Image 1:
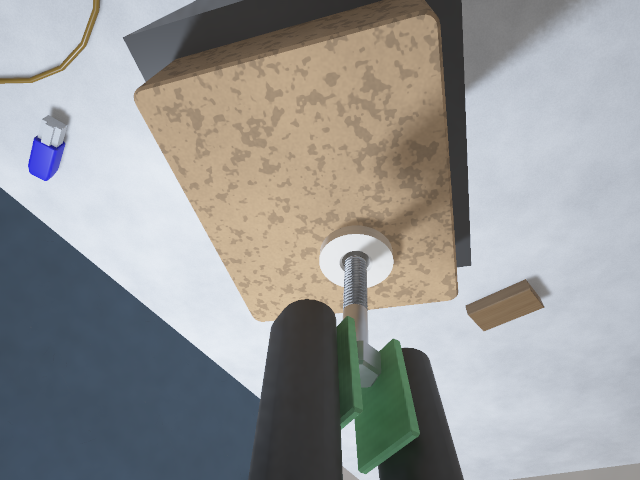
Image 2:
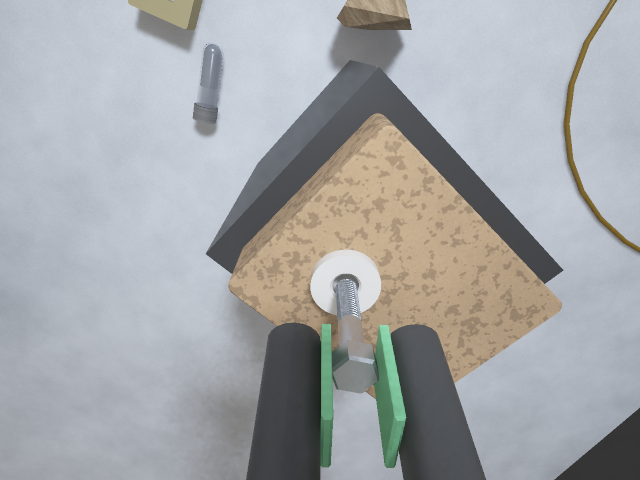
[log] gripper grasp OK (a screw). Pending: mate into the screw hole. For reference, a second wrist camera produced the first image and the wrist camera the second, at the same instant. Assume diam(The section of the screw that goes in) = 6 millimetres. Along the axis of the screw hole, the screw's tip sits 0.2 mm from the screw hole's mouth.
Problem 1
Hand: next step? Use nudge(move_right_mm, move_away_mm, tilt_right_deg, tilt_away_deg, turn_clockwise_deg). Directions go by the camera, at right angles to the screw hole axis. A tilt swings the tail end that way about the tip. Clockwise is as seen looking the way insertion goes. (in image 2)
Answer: nudge(-0.1, 0.0, 0, 0, 0)
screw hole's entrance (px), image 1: (356, 263)
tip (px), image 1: (355, 263)
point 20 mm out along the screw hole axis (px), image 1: (355, 322)
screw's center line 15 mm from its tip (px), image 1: (355, 306)
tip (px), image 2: (346, 287)
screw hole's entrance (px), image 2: (345, 287)
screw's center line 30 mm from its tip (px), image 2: (354, 363)
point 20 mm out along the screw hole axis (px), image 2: (350, 332)
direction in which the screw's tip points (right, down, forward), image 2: [0.00, -0.43, 0.90]
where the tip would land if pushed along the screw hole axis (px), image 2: (346, 287)
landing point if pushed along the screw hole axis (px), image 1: (355, 262)
